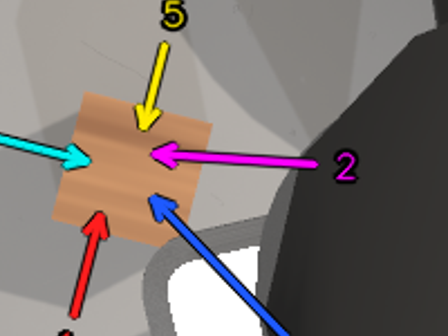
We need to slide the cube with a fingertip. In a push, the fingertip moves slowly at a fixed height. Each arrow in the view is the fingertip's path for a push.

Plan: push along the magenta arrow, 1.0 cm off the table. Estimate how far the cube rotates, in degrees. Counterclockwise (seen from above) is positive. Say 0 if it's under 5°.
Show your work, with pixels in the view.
The push goes from [314, 164] to [155, 154].
In the view, it goes mostly left.
The center of mass is at [134, 174].
The push's line passes above the center of mass.
Pushing left, above the center of mass, turns it counterclockwise.
Answer: 34
